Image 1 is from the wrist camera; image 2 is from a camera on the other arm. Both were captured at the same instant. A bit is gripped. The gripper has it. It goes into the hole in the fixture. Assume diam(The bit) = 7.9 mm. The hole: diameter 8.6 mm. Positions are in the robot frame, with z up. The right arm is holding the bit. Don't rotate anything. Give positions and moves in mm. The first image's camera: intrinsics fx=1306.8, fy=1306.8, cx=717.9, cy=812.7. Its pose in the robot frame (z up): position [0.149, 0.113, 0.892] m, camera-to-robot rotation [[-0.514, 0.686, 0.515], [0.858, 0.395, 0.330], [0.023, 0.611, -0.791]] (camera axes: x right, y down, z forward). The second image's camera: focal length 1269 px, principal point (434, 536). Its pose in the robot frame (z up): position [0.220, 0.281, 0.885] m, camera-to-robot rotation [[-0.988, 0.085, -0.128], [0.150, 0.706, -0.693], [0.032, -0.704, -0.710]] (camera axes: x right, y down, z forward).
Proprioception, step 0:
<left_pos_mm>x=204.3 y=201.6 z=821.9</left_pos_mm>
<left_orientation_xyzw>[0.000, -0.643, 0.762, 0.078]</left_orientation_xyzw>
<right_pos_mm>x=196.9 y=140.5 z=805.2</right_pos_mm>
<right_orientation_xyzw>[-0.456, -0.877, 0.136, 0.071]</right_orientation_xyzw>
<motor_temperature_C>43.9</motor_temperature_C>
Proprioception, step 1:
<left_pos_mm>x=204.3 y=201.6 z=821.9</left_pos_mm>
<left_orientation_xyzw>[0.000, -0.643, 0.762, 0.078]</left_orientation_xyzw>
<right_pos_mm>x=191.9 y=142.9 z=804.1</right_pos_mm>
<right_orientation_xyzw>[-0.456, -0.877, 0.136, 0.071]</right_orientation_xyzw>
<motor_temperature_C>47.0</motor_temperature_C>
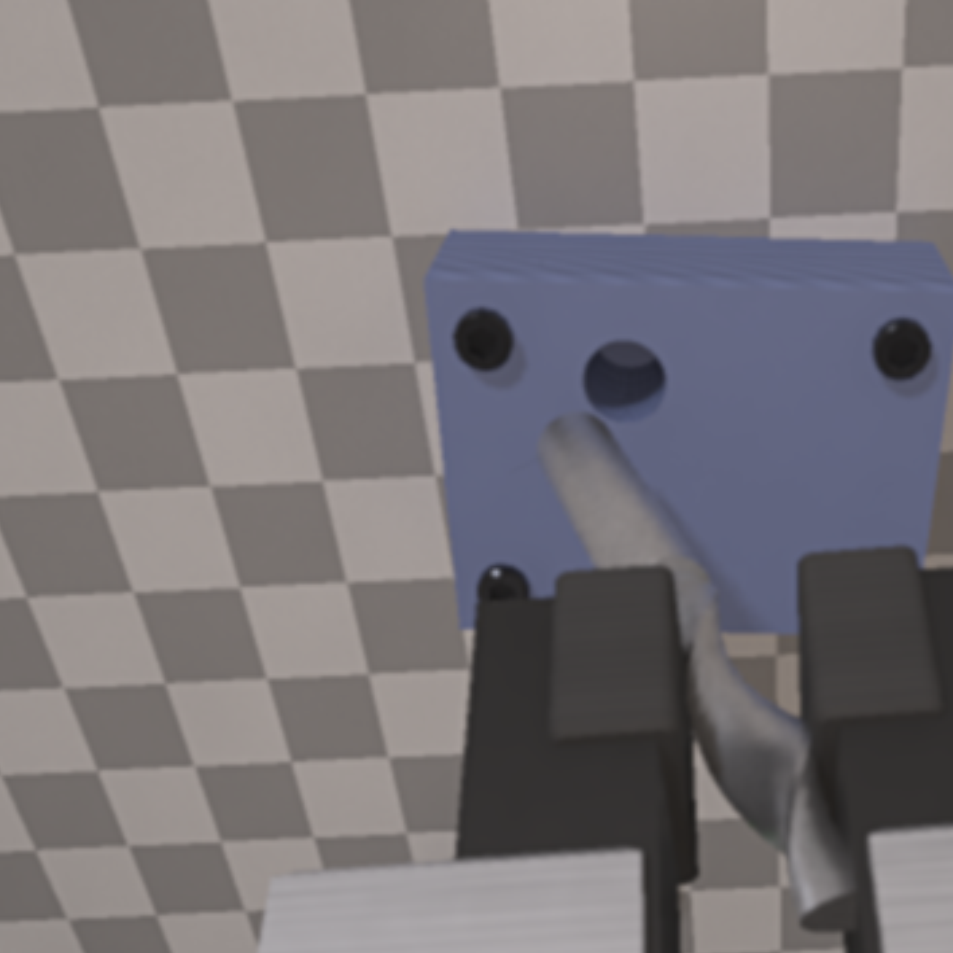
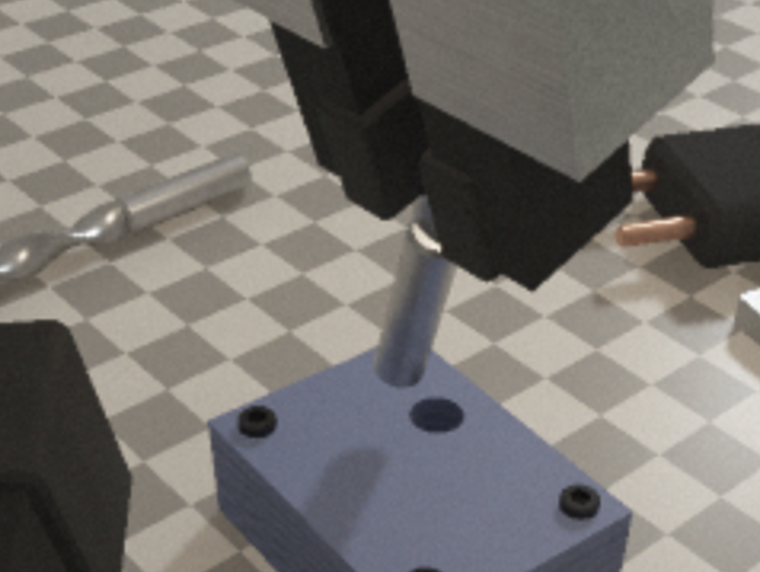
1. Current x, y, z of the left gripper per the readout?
x=204.3 y=201.6 z=821.9
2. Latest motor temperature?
47.0 C
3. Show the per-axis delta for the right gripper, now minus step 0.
x=-5.0 y=2.4 z=-1.1
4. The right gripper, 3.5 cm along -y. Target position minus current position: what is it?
x=0.0 y=-35.0 z=0.0
